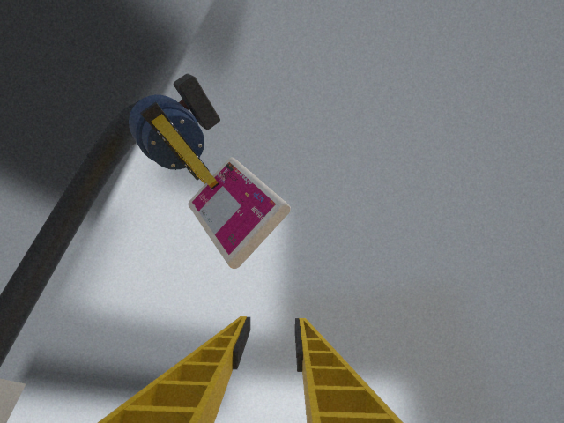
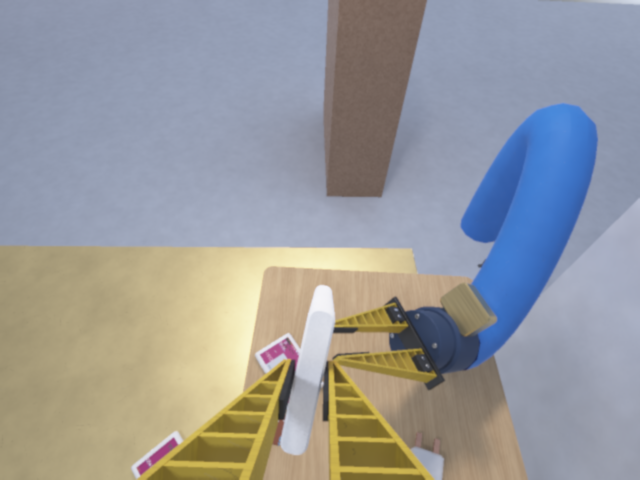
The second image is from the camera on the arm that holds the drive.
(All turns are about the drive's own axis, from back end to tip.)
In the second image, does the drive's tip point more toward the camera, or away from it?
away

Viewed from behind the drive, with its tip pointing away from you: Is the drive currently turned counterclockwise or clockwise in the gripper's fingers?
clockwise
